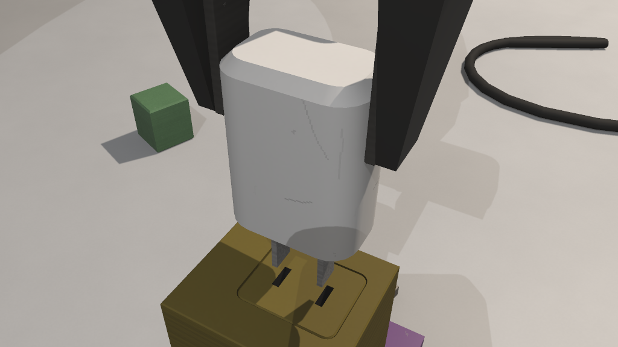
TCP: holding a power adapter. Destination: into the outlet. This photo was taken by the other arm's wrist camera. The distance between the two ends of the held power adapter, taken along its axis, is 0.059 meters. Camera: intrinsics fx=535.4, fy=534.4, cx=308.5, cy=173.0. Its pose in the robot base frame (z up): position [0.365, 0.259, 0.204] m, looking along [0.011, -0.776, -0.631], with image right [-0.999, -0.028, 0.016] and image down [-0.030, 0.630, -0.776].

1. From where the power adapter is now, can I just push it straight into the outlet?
Yes. It's lined up and straight, so push it straight in.
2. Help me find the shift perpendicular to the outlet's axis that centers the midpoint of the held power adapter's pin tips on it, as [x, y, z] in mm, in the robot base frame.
[0.0, -0.1, 0.0]
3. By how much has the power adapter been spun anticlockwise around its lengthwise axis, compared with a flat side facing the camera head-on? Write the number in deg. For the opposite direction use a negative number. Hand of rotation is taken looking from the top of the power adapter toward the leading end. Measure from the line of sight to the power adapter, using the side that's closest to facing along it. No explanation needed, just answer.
-29
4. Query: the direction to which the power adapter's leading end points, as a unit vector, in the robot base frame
[0.00, 0.00, -1.00]
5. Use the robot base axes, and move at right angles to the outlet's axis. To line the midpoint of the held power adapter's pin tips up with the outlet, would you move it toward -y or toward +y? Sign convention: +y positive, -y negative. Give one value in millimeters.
0
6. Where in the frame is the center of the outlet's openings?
[302, 286]
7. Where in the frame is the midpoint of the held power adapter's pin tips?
[302, 268]
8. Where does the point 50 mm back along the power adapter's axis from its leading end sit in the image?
[304, 97]
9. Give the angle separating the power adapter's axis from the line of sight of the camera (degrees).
41°
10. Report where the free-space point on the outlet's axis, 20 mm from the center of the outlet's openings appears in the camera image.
[303, 231]
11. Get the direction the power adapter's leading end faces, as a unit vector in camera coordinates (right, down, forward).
[-0.02, 0.78, 0.63]
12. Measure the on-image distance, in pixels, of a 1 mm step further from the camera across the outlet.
3.1
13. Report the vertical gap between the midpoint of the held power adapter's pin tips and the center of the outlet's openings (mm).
7 mm
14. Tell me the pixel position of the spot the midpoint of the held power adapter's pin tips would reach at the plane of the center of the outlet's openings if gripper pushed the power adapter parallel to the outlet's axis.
[302, 286]
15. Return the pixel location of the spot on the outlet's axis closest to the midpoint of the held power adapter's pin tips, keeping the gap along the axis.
[303, 268]
